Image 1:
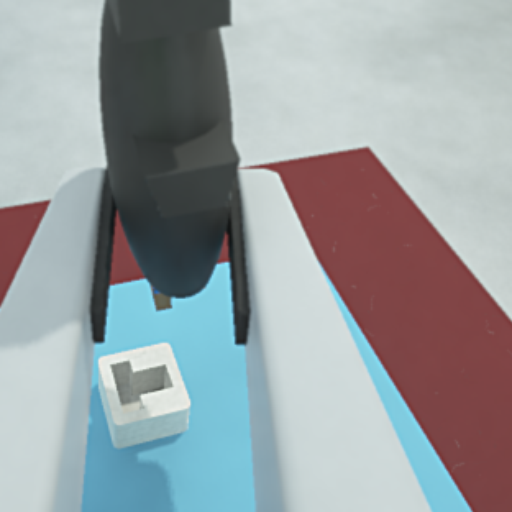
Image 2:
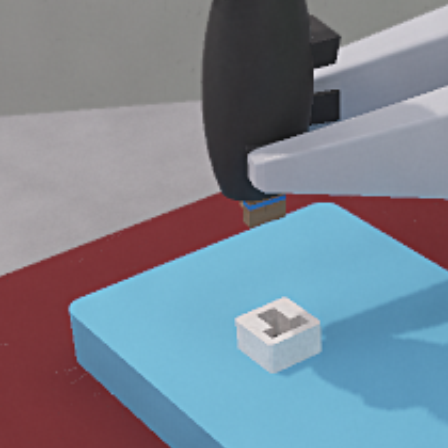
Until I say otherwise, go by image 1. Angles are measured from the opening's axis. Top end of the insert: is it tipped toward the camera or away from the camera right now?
toward
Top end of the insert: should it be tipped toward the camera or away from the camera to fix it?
away
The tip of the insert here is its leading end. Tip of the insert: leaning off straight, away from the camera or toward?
Away
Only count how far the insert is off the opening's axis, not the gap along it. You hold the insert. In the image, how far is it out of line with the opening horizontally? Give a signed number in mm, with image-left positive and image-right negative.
-3.5 mm
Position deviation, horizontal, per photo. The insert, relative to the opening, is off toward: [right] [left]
Right
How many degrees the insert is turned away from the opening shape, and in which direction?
5° clockwise
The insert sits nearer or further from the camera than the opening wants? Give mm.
Further, 1.2 mm.
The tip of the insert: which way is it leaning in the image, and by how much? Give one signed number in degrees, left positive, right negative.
-6°
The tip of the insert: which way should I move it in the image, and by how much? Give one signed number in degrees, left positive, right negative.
6°
